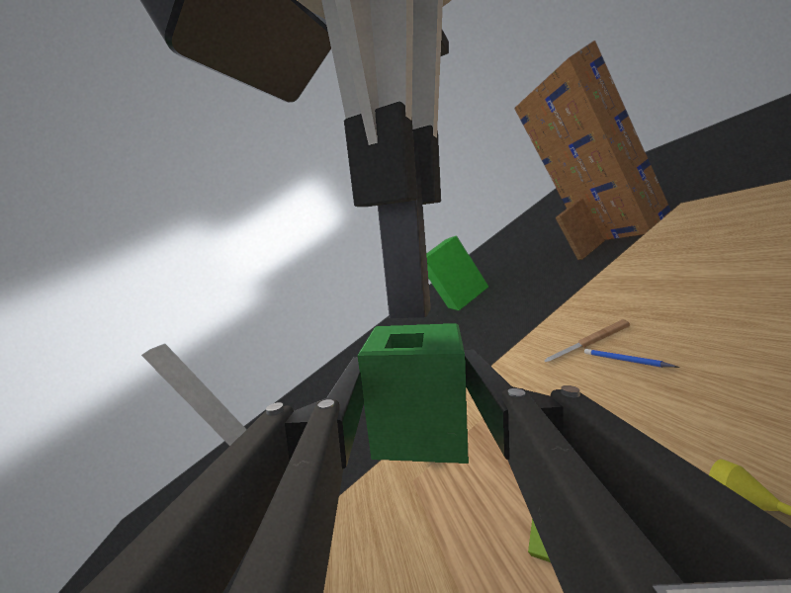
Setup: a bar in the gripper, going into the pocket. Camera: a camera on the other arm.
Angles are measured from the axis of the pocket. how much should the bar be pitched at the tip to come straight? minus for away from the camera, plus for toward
-3°
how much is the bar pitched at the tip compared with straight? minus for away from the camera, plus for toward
+3°
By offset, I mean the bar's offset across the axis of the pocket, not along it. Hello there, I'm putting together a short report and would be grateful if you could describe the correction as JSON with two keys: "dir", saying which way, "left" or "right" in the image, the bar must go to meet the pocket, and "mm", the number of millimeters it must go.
{"dir": "left", "mm": 3}
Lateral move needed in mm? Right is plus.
-3 mm
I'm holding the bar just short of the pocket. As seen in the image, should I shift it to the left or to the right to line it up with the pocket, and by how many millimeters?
To the left, 3 mm
